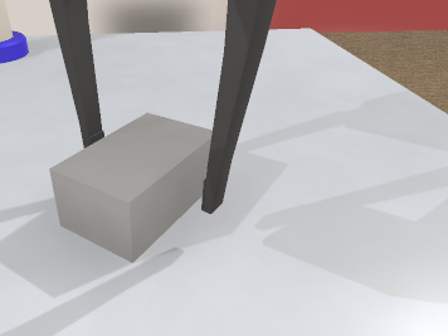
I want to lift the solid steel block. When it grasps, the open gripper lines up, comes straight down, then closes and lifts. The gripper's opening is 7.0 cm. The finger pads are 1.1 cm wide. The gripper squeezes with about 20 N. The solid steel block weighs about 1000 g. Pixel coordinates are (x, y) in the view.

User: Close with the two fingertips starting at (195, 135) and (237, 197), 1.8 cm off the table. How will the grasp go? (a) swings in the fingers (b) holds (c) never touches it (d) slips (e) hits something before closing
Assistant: d
